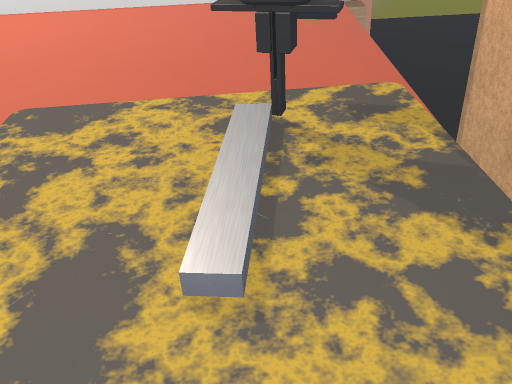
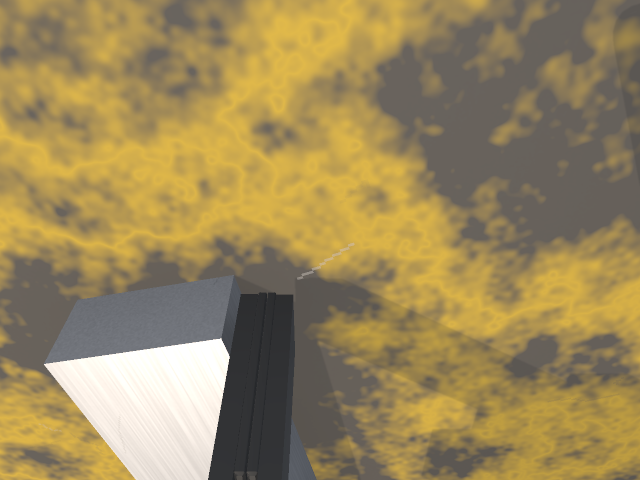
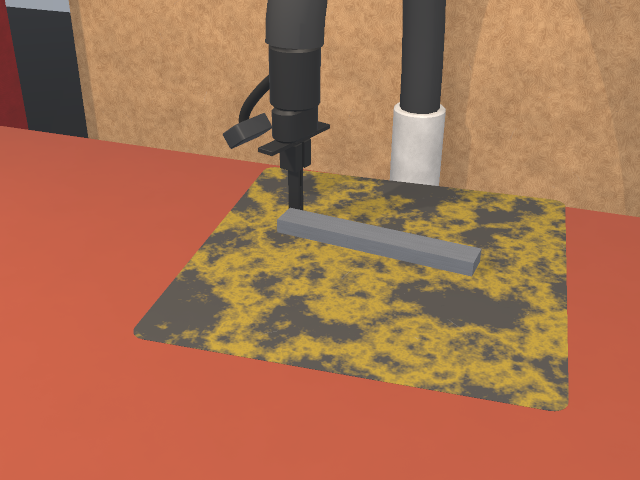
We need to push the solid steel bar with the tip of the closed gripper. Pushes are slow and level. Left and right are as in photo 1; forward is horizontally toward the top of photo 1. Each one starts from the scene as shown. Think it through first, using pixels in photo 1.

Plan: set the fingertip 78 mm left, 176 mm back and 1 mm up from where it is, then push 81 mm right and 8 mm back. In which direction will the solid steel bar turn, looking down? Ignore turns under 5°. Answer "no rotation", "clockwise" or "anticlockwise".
Center of mass: (238, 175)
Path: (178, 216) to (294, 217)
Looking along the push, its line passes 61 mm right of the center of mass.
Pushing on the right turns it counterclockwise.
Answer: anticlockwise

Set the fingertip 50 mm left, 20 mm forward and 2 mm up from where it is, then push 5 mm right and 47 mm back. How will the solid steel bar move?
Center of mass: (238, 175)
Path: (229, 105) to (232, 123)
Looking along the push, its line passes 1 mm left of the center of mass.
That leaves almost no lever to turn it.
Answer: It slides along with almost no turn.

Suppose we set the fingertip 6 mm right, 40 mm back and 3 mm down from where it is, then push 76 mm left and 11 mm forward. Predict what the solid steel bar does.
Center of mass: (238, 175)
Path: (287, 132) to (207, 130)
Looking along the push, its line passes 84 mm right of the center of mass.
Pushing on the right turns it counterclockwise.
Answer: It slides, and turns counterclockwise by about 25° (seen from above).

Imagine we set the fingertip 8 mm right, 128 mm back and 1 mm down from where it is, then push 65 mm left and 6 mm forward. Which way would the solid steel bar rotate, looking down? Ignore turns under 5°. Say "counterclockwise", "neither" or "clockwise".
Center of mass: (238, 175)
Path: (295, 178) to (213, 178)
Looking along the push, its line passes 5 mm left of the center of mass.
Pushing on the left turns it clockwise.
Answer: clockwise

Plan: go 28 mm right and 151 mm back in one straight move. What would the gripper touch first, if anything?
Path of the gripper's tip: (278, 112) to (325, 192)
Height above the table: 11 mm to 11 mm
Nothing is in the way.
Answer: Nothing

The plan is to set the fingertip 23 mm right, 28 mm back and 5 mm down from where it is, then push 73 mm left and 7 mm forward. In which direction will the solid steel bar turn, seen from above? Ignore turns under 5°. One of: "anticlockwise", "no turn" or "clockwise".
Center of mass: (238, 175)
Path: (303, 128) to (228, 128)
Looking along the push, its line passes 96 mm right of the center of mass.
Pushing on the right turns it counterclockwise.
Answer: anticlockwise
